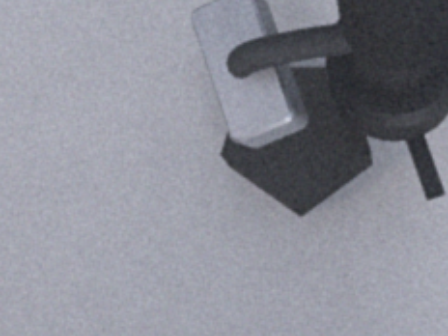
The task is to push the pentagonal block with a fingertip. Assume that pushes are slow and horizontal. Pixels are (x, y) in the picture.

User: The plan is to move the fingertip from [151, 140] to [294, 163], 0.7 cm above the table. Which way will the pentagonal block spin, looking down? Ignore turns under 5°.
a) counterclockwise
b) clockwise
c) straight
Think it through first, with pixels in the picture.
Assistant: In the picture, it goes mostly right.
The center of mass is at [298, 136]. Projected to the push's height, it's at [299, 140].
The push's line passes below the center of mass.
Pushing right, below the center of mass, turns it counterclockwise.
Answer: a
